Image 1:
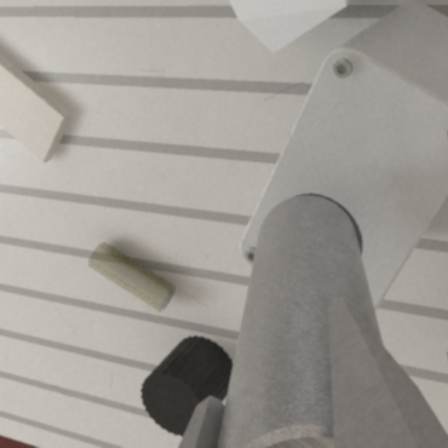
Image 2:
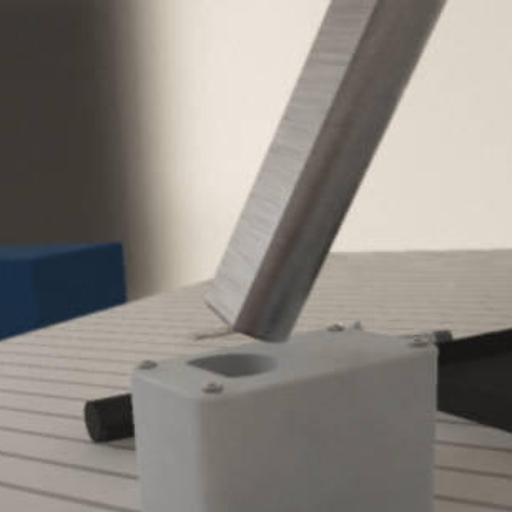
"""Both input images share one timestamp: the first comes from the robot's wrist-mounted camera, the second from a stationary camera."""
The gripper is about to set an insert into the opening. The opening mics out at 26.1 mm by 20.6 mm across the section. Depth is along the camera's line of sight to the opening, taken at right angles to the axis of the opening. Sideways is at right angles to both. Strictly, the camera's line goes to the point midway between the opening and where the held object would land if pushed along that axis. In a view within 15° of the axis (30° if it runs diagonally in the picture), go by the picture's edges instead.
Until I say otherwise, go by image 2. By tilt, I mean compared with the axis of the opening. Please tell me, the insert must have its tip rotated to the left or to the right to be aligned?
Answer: To the right.
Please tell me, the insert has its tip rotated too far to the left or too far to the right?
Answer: Too far to the left.
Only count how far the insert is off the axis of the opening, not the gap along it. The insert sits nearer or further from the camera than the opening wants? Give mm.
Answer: Further, 3 mm.
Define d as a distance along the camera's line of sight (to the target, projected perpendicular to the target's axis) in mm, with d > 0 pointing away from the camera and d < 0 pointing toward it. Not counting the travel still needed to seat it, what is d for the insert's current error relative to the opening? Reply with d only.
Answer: 3
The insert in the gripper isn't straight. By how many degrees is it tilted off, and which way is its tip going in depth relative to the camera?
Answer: 2°, tip away from the camera
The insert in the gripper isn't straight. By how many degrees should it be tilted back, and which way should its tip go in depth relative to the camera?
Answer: 2°, tip toward the camera
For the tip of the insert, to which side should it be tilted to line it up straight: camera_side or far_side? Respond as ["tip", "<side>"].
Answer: ["tip", "camera_side"]
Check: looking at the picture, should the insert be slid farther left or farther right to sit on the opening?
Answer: Farther left
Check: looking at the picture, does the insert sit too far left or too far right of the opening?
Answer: Too far right
